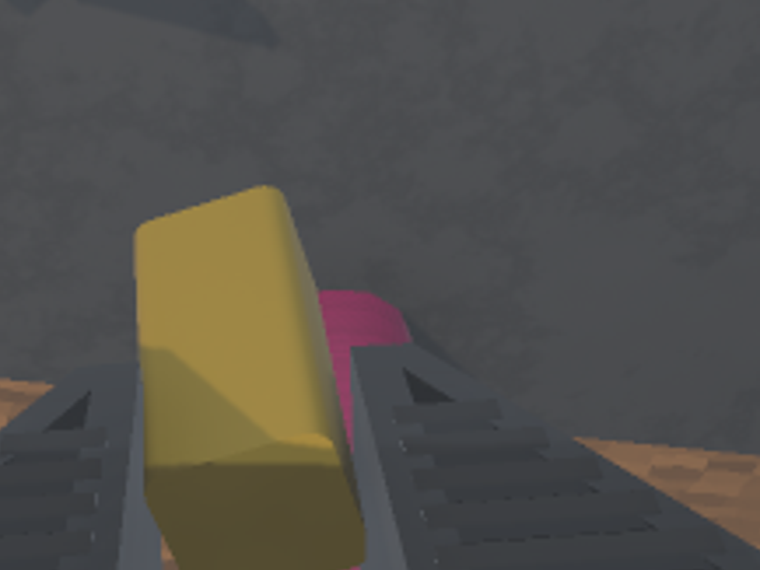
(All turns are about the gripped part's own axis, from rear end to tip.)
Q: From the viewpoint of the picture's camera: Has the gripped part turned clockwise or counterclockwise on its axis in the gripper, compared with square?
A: Counterclockwise

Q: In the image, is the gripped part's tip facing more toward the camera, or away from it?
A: Away
